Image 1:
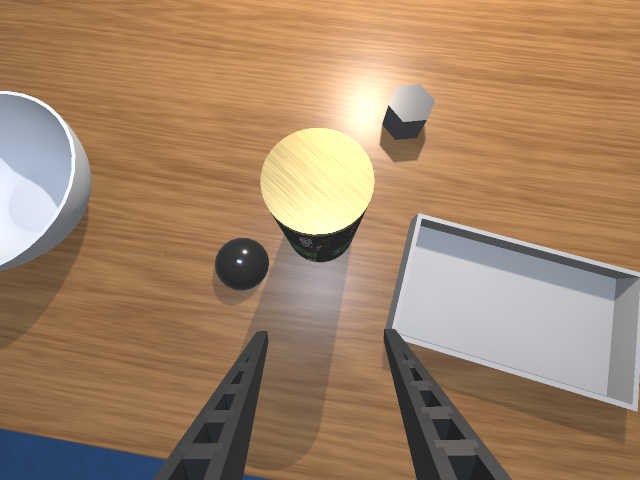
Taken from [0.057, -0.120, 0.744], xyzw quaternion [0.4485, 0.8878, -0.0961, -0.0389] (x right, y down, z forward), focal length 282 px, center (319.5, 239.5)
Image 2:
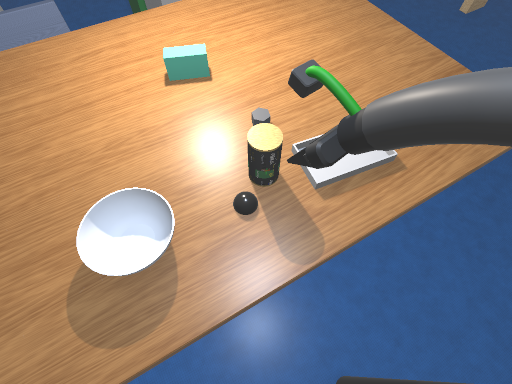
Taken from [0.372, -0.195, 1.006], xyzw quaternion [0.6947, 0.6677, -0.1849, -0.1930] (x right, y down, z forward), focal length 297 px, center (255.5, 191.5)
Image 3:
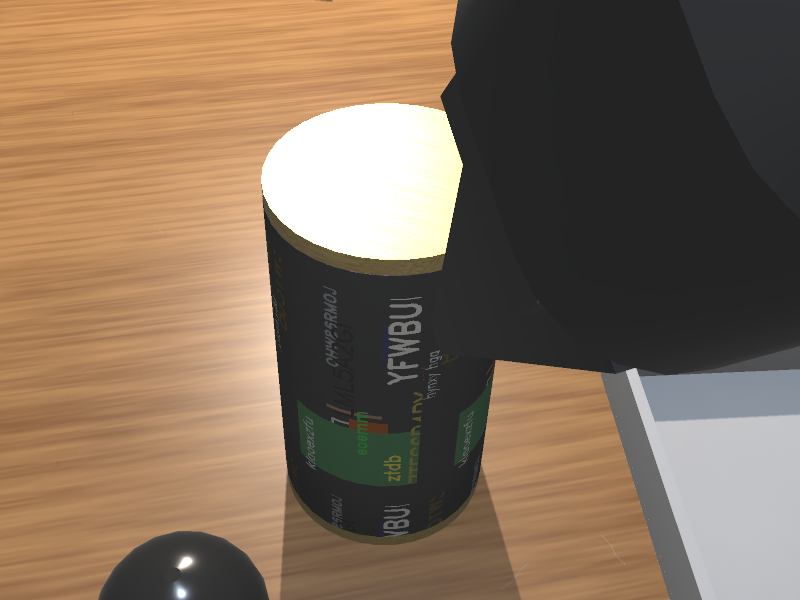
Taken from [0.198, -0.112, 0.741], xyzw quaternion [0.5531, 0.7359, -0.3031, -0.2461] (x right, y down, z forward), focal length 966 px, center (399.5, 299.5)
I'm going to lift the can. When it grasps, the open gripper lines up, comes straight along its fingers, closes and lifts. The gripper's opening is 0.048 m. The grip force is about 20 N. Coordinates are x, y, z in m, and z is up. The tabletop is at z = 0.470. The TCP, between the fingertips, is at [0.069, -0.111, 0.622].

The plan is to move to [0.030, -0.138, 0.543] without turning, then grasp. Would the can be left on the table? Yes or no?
Yes

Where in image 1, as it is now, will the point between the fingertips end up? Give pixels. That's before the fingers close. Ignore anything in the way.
[326, 252]
